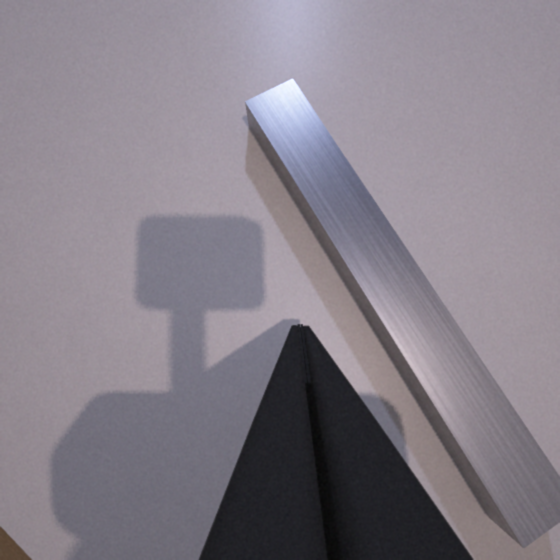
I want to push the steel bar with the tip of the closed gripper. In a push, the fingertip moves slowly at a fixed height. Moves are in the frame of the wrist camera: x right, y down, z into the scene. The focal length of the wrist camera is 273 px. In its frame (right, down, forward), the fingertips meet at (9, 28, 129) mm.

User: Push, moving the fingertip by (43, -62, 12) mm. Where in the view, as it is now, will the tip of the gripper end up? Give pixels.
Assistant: (380, 212)

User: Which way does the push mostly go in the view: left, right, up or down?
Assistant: up

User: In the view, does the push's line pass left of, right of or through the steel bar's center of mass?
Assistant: Left of it

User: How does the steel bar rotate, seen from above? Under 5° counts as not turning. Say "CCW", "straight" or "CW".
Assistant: CW

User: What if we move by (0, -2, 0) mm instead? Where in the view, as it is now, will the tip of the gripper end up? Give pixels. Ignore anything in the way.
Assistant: (299, 334)

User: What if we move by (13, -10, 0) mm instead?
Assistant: (326, 317)

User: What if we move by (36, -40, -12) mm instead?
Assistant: (384, 252)
